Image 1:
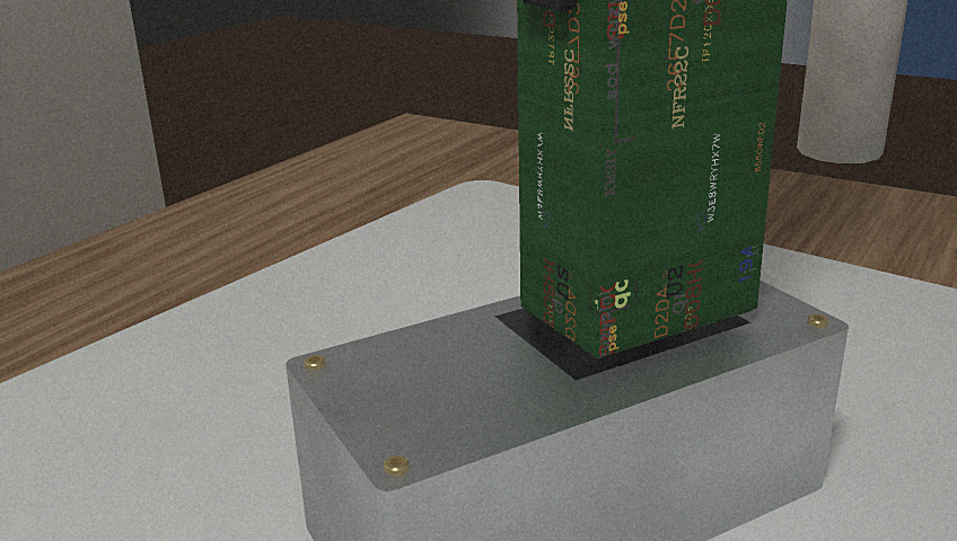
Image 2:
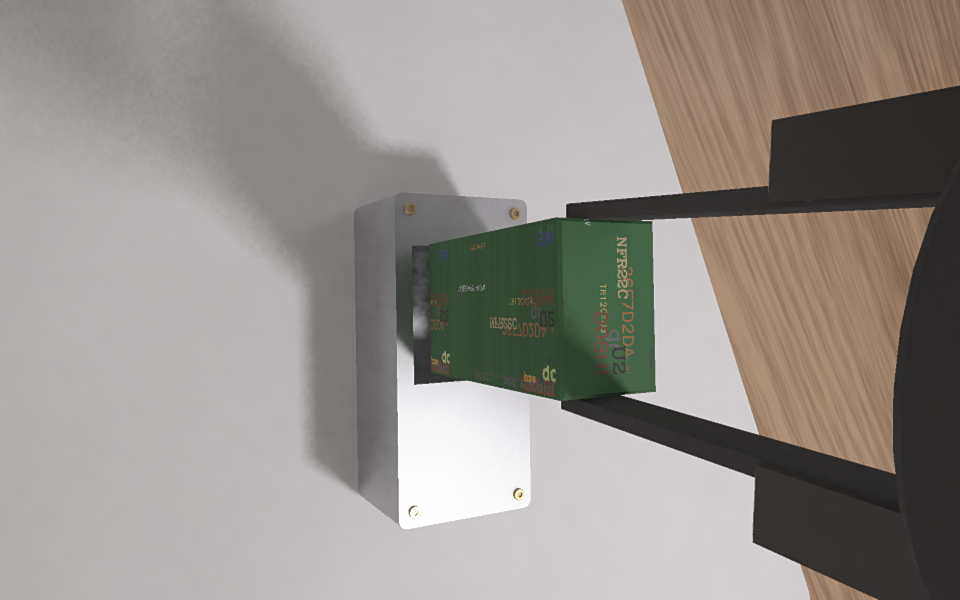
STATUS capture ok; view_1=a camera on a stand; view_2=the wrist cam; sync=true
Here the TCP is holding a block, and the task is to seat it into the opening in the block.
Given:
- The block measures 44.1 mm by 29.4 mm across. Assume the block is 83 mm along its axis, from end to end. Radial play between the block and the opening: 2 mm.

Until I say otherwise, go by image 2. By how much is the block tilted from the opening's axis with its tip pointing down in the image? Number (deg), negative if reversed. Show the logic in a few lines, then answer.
Tip at (467, 307)
50 mm back along its center line: (541, 307)
If it were straight, that would be at (546, 309)
The difference has a component of 1.8 px up in the image
At about 3.44 px/mm, that's 1.8 / 3.44 = 0.5 mm
Its rear end leans asin(0.5 / 50) = 1° that way, so its tip points down in the image
Final answer: 1
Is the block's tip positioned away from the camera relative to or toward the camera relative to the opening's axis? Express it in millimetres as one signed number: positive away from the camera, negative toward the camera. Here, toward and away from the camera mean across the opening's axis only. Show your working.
Image 2: tip at (467, 307), opening at (456, 313)
Image 1: tip at (637, 310), opening at (621, 319)
Let g be the gap along the axis, d the offset away from image 2's camera, and s the offset downward in image 2
s ≈ -2.4 mm
In image 2 it looks 3.9 mm out along the axis: 0.44 g + 0.9 d + 0.01 s = 3.9
In image 1 it looks 2.2 mm out along the axis: 0.89 g - 0.38 d - 0.27 s = 2.2
Solving: g = 3.0 mm, d = 2.9 mm
Final answer: 2.9
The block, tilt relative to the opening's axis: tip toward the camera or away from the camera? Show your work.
Tip at (467, 307)
50 mm back along its center line: (541, 307)
If it were straight, that would be at (546, 309)
The difference has a component of 4.9 px toward the camera
At about 2.89 px/mm, that's 4.9 / 2.89 = 1.7 mm
Its rear end leans asin(1.7 / 50) = 2° that way, so its tip points away from the camera
Final answer: Away
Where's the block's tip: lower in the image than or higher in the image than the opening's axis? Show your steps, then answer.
Tip at (467, 307), opening at (456, 313)
Gap along the axis ≈ 3.0 mm
Pushed straight in, it lands at (463, 307)
Its miss has a component of 6.6 px up in the image
Scale that way ≈ 2.81 px/mm
Offset = 6.6 / 2.81 = 2.3 mm
Final answer: Higher
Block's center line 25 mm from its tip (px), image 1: (641, 206)
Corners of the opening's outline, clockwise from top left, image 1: (494, 316), (657, 270), (751, 322), (575, 380)
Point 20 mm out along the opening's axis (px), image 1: (624, 239)
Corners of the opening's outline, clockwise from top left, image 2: (411, 245), (496, 247), (498, 378), (414, 384)
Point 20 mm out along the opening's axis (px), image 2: (483, 315)
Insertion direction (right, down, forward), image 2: [-0.47, 0.00, 0.88]
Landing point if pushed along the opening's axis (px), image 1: (636, 322)
